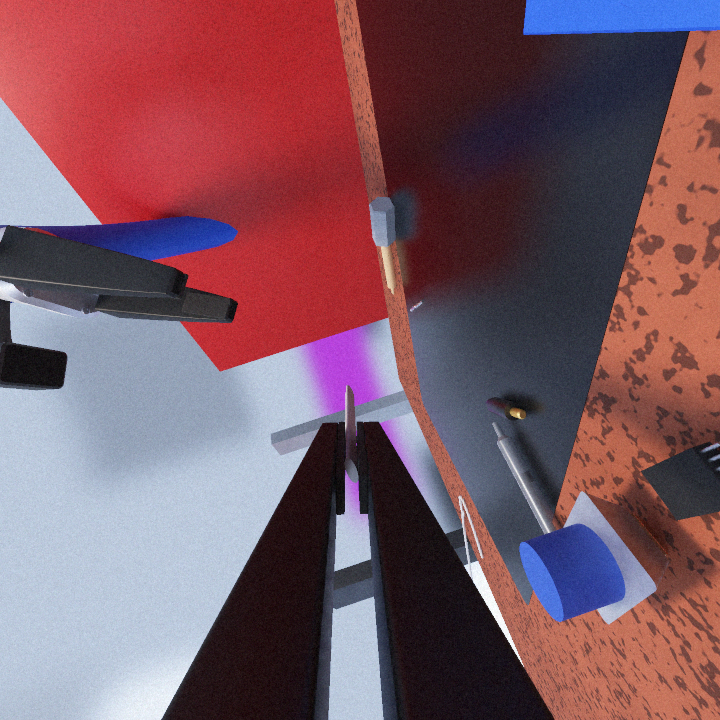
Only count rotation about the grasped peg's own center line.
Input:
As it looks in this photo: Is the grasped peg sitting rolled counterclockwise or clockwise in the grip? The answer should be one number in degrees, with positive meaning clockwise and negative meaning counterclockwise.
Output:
-17
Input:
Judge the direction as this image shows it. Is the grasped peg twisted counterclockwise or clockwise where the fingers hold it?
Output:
Counterclockwise
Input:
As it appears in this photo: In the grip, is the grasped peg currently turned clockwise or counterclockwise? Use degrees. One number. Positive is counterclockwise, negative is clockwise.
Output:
+17
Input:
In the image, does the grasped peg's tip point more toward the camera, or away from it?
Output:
Away
